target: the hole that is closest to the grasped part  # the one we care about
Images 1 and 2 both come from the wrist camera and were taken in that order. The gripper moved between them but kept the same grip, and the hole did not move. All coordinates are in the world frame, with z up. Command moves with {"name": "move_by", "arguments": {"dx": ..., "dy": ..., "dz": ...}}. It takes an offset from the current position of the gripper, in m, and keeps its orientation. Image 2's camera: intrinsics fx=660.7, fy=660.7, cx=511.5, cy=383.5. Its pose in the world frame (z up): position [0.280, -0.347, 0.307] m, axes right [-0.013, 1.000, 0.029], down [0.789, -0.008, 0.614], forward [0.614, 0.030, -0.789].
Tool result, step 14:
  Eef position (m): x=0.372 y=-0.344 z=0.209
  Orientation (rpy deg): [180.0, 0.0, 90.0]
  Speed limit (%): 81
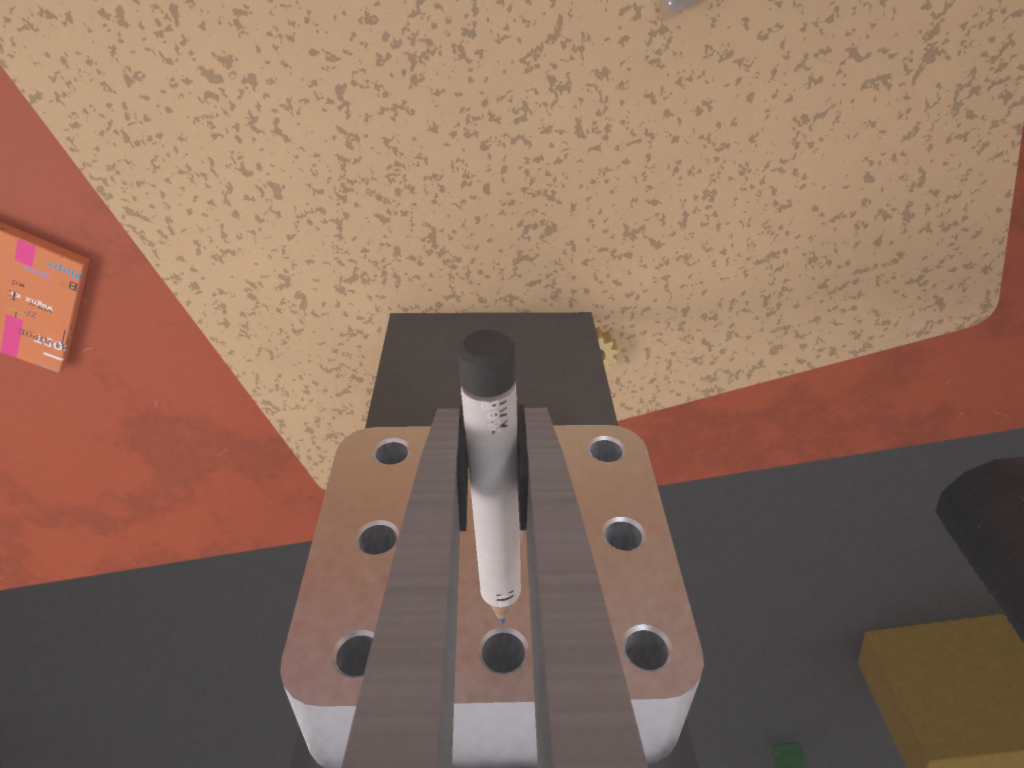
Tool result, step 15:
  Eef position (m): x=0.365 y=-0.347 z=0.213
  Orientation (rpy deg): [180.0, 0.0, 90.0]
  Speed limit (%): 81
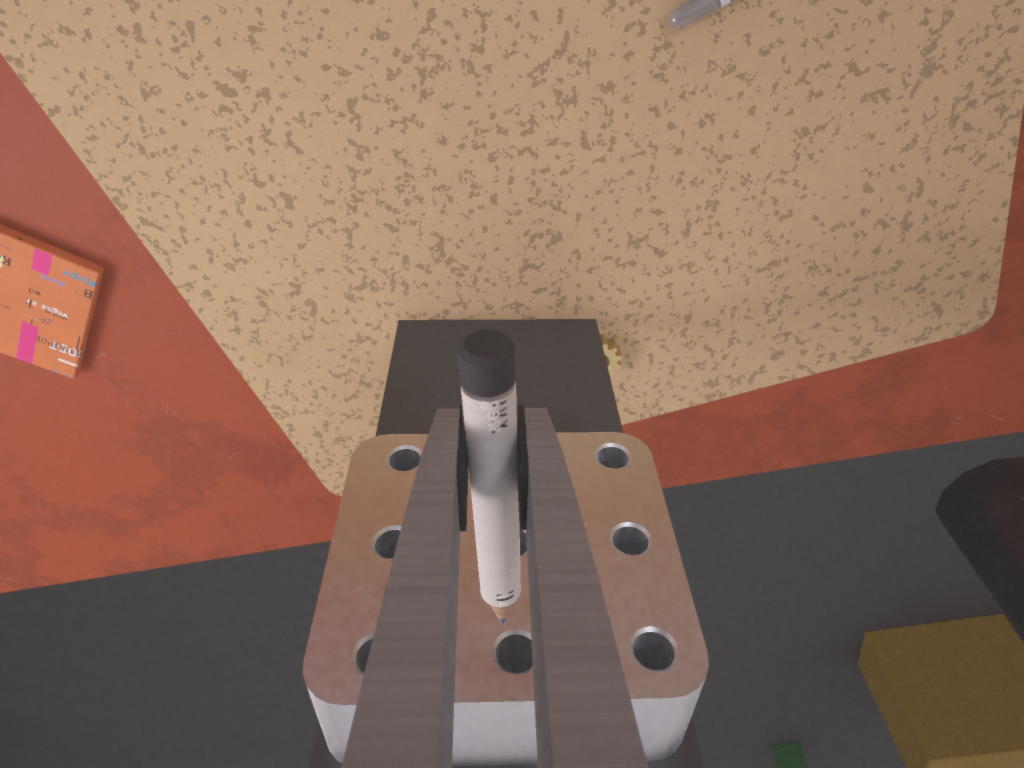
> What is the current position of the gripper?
x=0.365 y=-0.347 z=0.213

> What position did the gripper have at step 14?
x=0.372 y=-0.344 z=0.209

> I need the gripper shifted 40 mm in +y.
{"name": "move_by", "arguments": {"dx": 0.000, "dy": 0.040, "dz": 0.000}}
